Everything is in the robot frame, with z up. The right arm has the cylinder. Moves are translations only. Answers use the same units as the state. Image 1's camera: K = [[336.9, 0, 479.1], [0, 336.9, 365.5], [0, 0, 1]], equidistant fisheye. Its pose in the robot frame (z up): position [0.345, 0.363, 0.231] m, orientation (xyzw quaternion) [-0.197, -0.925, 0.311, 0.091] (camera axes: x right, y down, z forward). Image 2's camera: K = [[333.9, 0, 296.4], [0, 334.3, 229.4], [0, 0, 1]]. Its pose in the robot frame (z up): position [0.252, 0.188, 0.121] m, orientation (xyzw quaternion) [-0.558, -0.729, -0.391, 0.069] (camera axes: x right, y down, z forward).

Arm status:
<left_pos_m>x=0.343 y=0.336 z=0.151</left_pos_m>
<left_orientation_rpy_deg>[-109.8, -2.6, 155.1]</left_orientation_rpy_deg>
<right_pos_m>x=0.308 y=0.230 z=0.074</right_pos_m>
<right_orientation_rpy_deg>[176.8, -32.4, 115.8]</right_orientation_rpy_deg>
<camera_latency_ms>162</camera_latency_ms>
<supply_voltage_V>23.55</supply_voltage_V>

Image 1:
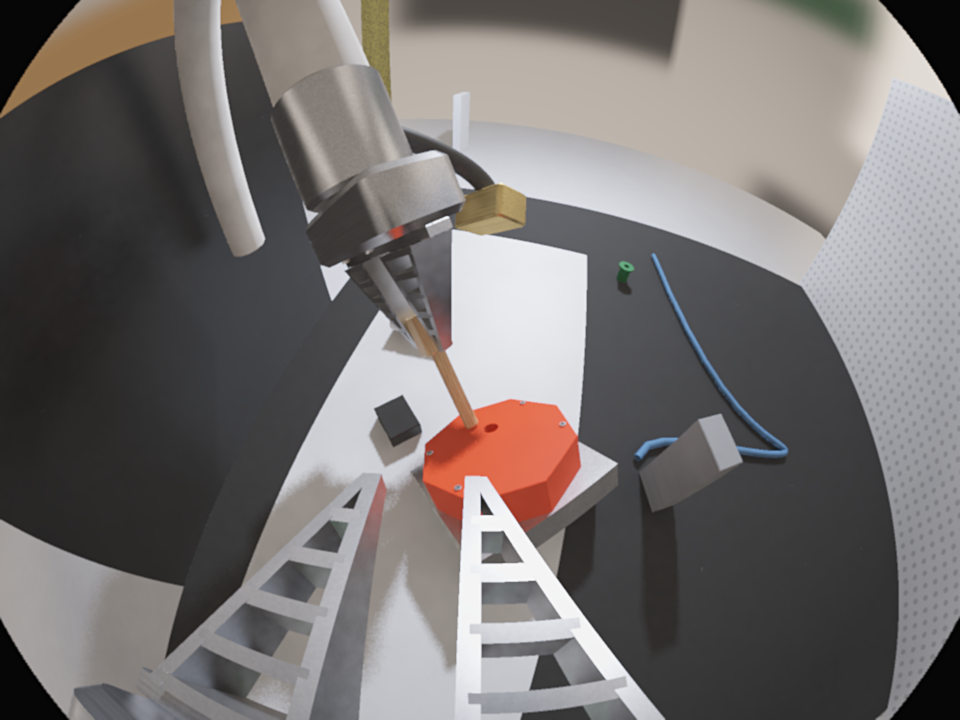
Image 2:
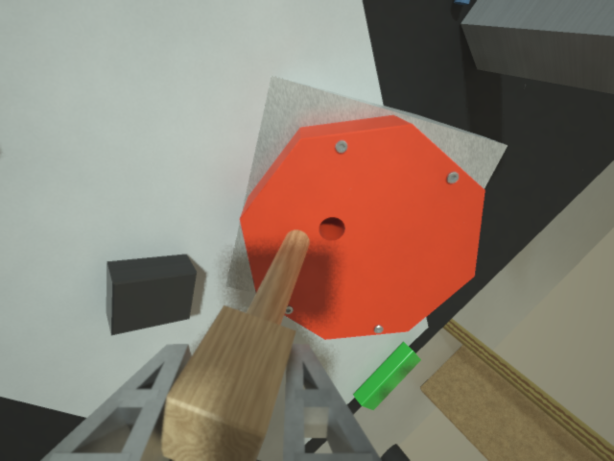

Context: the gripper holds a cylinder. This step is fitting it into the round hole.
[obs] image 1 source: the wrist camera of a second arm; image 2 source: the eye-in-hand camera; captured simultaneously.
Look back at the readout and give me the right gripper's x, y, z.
x=0.308 y=0.230 z=0.074
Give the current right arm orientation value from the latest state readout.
[176.8, -32.4, 115.8]
